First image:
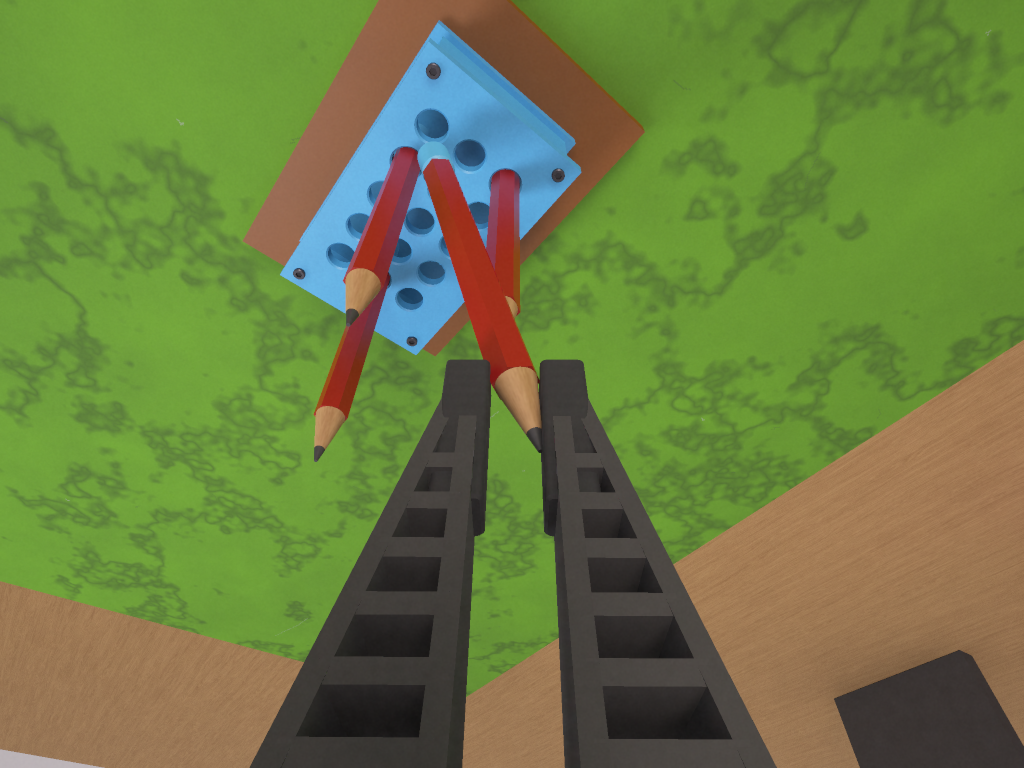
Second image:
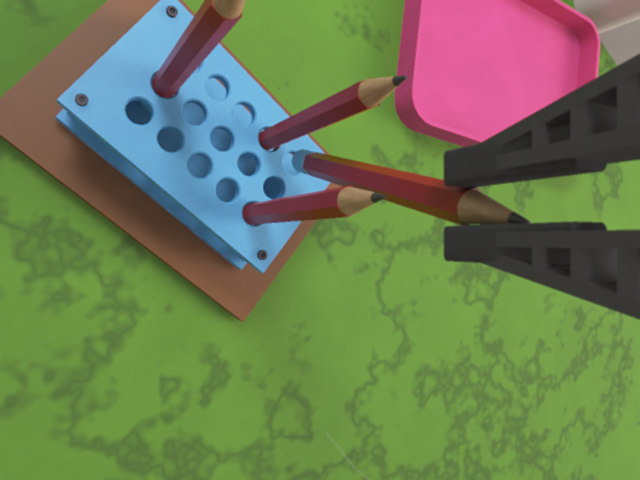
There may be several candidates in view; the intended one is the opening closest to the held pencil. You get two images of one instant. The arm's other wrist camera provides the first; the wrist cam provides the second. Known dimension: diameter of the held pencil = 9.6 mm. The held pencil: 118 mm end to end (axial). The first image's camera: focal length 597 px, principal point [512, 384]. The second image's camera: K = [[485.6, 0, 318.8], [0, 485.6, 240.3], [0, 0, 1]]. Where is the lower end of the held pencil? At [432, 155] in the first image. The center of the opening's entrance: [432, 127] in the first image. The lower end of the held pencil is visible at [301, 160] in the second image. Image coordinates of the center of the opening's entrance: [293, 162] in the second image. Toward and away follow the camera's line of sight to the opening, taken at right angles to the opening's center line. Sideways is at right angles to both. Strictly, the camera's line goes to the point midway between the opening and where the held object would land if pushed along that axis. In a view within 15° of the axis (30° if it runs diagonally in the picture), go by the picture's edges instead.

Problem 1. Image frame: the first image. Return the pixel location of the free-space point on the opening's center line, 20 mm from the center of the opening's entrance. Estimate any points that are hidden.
[424, 150]
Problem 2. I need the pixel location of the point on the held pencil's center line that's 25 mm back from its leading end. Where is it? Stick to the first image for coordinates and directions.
[446, 194]
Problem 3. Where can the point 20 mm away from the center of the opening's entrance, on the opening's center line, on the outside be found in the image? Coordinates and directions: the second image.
[315, 155]
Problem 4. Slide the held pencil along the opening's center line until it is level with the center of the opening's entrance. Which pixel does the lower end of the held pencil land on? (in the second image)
[286, 165]
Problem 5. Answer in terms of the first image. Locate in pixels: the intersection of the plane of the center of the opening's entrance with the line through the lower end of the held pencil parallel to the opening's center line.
[437, 138]
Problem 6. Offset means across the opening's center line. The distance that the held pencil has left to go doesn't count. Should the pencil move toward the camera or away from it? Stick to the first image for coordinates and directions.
toward
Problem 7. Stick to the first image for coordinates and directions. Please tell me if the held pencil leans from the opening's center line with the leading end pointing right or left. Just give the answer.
left
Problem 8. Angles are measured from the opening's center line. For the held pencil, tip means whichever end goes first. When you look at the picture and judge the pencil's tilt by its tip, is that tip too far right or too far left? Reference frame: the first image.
The tip is too far left.
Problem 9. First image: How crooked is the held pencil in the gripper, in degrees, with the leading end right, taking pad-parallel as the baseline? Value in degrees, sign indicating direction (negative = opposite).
-15
